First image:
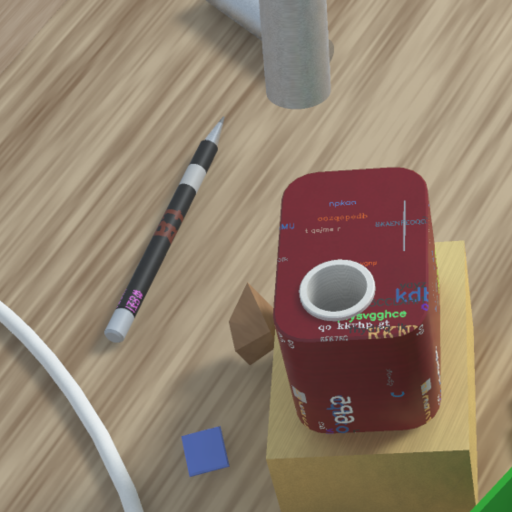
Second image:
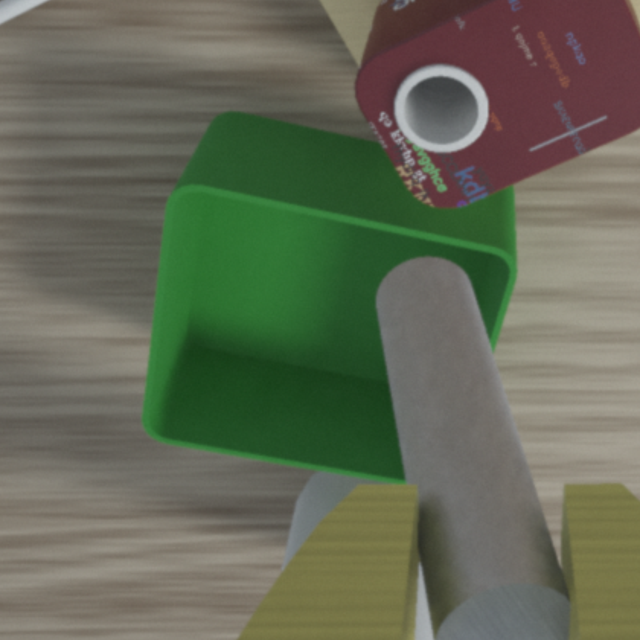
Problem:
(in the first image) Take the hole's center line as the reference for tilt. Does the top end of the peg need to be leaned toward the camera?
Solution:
Yes
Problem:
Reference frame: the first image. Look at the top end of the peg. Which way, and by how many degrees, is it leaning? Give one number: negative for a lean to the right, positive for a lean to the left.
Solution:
-6°
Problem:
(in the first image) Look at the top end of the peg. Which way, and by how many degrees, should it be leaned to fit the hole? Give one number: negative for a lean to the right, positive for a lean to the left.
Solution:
+6°
